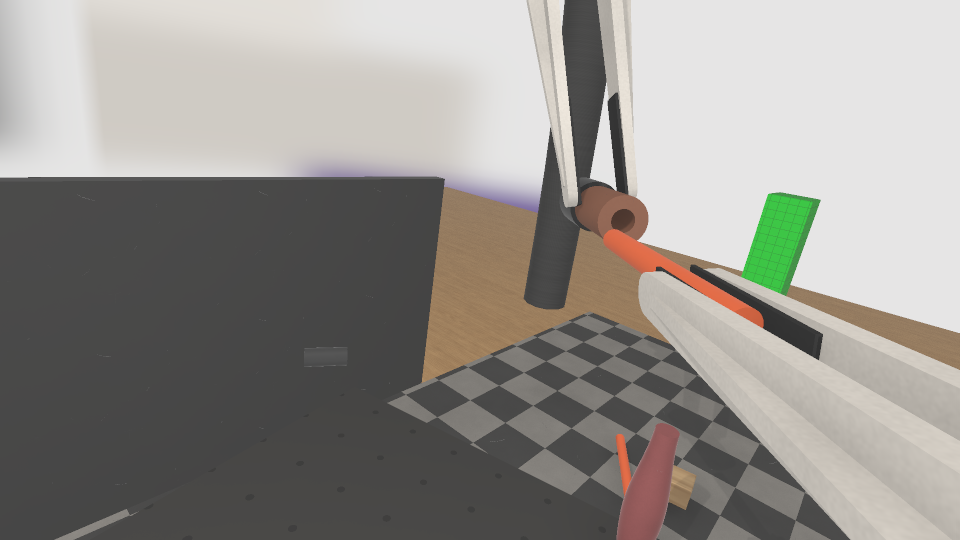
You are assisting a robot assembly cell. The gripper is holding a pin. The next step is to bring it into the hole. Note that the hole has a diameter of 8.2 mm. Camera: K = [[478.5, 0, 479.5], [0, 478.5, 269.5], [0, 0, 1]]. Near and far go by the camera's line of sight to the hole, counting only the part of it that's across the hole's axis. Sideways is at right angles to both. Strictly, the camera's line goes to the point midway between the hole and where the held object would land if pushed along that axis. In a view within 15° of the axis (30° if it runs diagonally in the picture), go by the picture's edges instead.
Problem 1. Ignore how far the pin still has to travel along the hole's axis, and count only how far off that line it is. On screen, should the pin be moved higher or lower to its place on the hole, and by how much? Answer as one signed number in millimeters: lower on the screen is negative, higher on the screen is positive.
+7 mm
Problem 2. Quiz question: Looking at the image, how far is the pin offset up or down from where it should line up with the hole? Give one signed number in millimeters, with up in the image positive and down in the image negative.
-7 mm
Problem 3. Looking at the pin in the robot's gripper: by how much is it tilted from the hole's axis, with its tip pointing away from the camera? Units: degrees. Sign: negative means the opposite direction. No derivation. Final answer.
1
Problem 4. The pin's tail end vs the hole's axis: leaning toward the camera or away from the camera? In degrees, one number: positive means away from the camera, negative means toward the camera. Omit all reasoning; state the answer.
-1
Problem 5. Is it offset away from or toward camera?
Toward
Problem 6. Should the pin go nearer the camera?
No
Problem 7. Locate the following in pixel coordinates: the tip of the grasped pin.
(613, 239)
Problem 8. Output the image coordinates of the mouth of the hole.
(623, 221)
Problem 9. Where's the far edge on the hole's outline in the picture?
(633, 226)
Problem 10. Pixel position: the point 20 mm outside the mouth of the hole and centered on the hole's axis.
(645, 232)
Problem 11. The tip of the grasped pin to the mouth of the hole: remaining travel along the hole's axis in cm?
0.7 cm
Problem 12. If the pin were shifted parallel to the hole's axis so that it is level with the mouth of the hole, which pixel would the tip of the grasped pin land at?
(607, 235)
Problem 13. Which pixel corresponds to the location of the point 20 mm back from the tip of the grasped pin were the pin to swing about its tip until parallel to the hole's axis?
(635, 253)
